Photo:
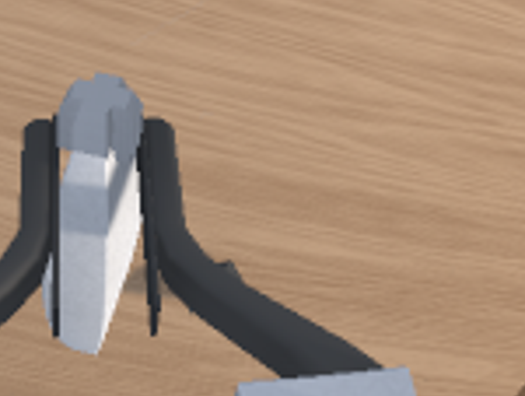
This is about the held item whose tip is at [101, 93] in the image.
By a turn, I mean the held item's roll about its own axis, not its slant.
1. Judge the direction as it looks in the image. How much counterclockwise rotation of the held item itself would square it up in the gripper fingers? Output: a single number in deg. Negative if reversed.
+18
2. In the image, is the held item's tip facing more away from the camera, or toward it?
Toward
